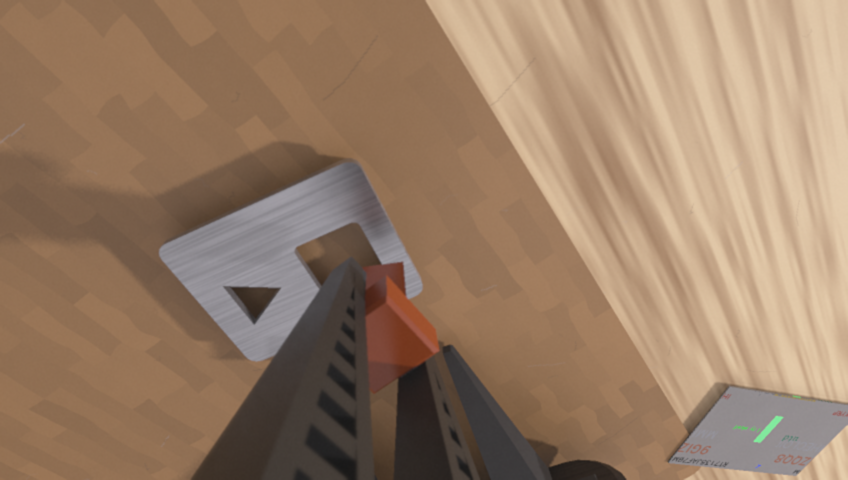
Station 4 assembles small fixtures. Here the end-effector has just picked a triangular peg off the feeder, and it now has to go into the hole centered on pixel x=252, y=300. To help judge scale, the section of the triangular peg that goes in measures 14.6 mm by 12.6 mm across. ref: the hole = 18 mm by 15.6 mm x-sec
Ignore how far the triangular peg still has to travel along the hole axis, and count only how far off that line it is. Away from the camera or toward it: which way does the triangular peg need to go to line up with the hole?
away
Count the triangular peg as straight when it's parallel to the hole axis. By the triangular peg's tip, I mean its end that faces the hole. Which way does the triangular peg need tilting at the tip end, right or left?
Left
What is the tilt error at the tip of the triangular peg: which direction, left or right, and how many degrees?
Right, 4°
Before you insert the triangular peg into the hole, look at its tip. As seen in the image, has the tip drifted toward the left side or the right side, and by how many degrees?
The right side, 4 degrees
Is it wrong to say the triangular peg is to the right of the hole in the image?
No
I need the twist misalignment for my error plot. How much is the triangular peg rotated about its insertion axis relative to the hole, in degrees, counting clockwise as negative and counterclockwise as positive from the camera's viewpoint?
13°
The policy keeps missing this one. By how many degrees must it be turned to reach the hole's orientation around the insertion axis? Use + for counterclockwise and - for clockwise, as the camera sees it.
-13°
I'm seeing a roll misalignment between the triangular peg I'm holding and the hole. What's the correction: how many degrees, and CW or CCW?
13° CW
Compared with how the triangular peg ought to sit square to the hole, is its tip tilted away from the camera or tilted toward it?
Away from the camera
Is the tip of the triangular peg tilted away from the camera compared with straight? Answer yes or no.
yes
